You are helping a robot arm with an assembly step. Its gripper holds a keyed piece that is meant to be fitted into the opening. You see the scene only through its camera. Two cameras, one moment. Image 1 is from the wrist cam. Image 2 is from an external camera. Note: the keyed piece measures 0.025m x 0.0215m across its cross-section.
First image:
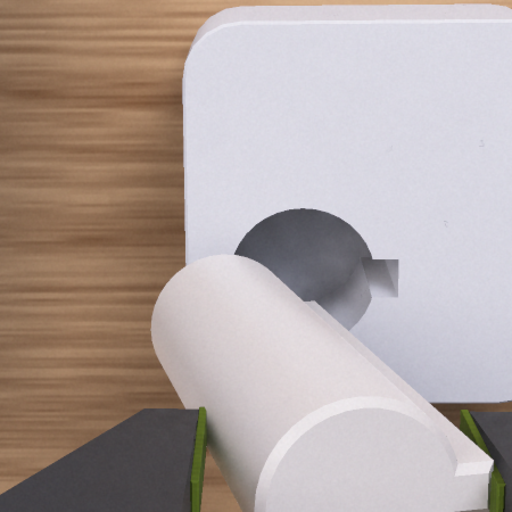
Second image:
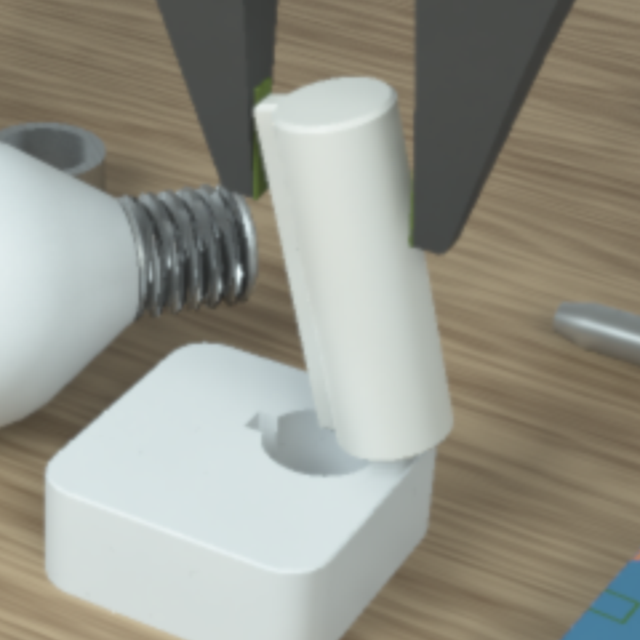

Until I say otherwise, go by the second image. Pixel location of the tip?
(395, 432)

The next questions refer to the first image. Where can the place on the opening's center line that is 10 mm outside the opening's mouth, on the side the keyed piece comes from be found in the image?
(305, 300)

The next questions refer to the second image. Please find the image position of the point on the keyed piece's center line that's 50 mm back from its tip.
(349, 187)

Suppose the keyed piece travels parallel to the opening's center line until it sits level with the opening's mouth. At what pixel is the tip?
(394, 447)

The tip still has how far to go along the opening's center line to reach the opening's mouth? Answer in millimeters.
3.4 mm

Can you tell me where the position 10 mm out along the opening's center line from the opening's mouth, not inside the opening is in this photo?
(324, 396)

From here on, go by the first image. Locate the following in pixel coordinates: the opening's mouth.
(302, 278)

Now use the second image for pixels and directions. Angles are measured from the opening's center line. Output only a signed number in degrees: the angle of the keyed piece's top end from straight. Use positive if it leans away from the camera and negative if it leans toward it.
2

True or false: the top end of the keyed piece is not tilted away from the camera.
False

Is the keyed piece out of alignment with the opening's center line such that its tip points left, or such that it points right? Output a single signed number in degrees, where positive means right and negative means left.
14

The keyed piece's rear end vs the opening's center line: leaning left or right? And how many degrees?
Left, 14°

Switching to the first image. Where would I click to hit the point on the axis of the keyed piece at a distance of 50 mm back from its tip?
(315, 443)

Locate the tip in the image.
(221, 323)

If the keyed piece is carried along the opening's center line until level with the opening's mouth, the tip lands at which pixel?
(221, 315)

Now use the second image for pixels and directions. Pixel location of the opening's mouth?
(320, 442)

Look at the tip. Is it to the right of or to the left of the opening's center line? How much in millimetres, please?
Right, 13.5 mm

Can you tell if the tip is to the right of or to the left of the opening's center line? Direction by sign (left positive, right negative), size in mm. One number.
-13.5

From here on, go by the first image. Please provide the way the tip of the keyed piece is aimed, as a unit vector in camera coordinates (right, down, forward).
[-0.21, -0.18, 0.96]

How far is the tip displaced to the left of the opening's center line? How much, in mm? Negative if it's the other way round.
12.3

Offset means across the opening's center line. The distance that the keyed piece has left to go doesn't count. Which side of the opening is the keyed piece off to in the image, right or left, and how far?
Left, 12.3 mm
